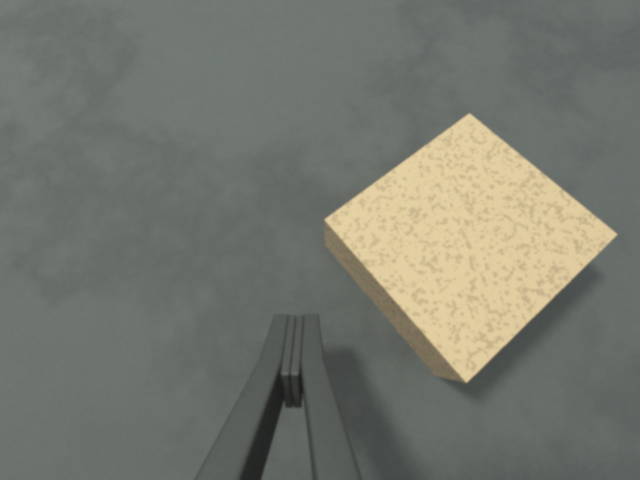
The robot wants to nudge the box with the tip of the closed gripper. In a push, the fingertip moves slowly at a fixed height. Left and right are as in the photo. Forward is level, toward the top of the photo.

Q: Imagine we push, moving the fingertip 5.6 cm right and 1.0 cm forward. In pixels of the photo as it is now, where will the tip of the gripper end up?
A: (453, 302)

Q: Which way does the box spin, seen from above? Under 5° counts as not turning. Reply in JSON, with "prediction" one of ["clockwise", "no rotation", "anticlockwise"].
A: {"prediction": "anticlockwise"}
